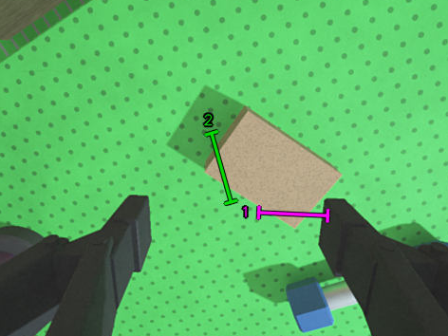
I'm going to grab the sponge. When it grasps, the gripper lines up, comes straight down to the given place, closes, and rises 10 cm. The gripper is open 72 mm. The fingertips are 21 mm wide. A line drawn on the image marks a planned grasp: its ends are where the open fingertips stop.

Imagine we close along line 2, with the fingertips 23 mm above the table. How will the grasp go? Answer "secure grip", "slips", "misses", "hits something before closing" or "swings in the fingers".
slips
